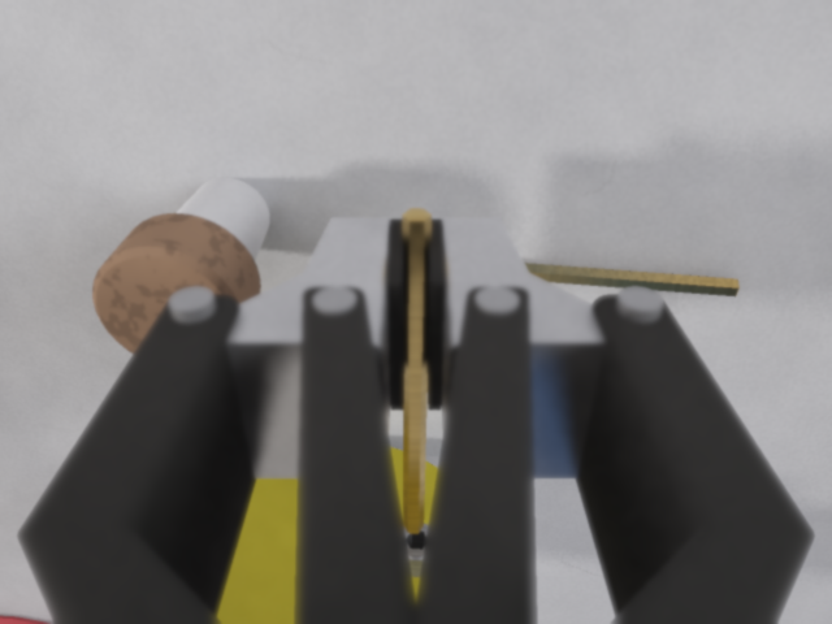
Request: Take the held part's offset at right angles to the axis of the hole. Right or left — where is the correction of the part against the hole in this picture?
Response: Right
